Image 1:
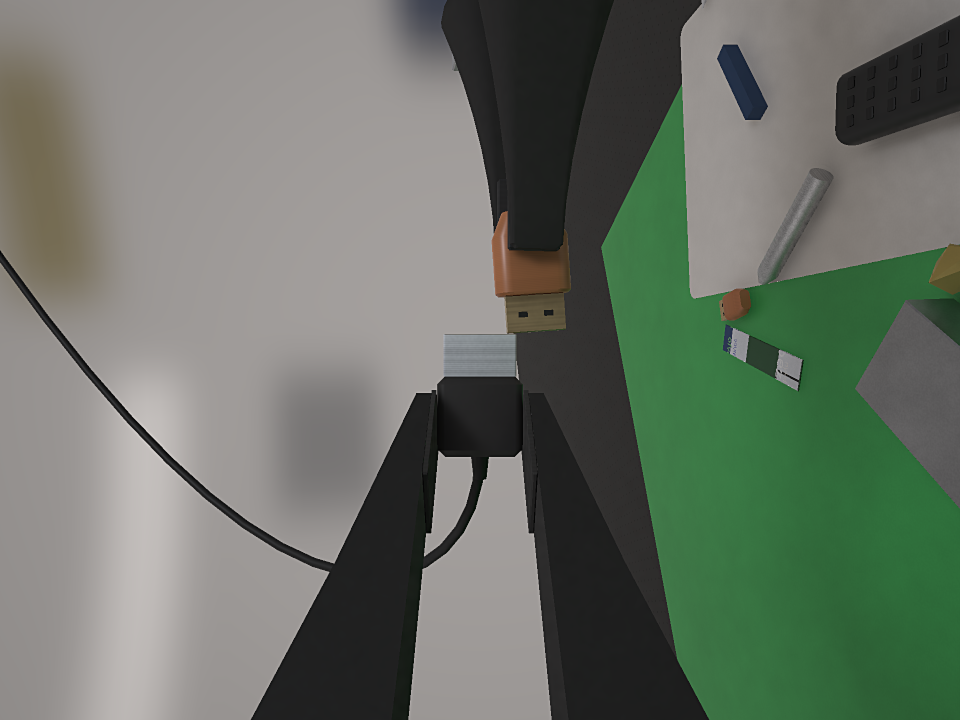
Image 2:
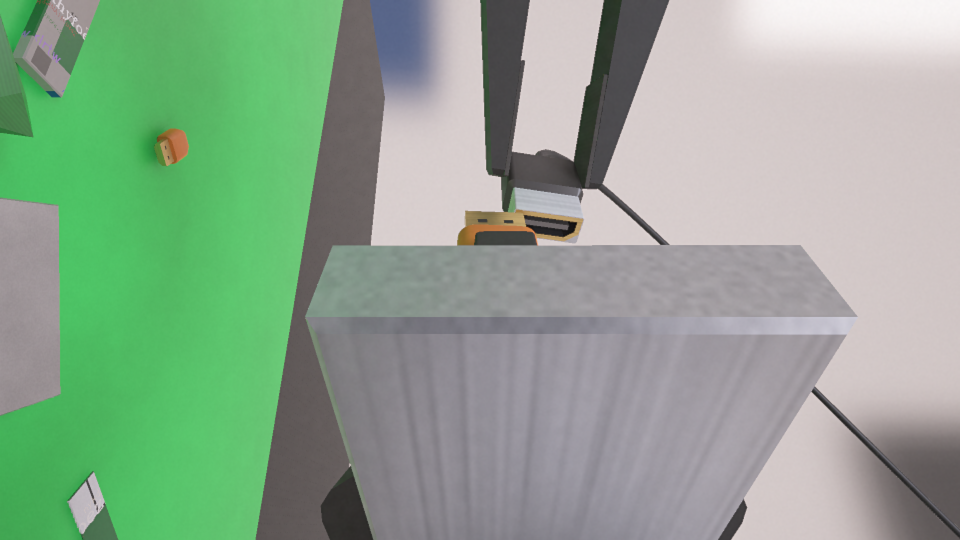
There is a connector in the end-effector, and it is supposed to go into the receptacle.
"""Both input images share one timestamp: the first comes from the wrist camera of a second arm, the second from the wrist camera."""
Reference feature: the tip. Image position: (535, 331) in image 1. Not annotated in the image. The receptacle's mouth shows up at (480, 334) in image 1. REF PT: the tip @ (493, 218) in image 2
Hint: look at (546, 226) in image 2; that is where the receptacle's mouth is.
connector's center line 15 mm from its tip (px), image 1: (531, 269)
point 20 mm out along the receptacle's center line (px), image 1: (480, 251)
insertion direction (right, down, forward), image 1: [0.00, 1.00, 0.03]
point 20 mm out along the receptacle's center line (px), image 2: (554, 278)
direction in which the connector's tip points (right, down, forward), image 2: [-0.06, -0.64, 0.77]
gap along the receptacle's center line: 0.6 mm
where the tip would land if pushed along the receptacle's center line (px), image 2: (493, 217)
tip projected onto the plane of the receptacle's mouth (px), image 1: (535, 334)

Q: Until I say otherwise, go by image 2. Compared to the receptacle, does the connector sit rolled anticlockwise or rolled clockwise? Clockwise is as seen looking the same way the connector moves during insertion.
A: anticlockwise

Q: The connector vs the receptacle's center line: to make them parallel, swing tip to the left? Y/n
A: no

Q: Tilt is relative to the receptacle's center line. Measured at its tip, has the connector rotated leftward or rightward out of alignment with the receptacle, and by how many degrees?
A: Leftward, 4°

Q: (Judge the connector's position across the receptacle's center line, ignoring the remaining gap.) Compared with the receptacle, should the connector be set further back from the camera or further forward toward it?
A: Further back

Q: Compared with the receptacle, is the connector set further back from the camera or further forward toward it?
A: Further forward

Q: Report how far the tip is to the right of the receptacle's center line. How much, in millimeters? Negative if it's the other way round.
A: -12.8

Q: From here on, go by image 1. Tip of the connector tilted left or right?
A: Right

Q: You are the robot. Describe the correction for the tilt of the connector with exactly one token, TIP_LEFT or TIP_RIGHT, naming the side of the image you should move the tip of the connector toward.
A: TIP_LEFT
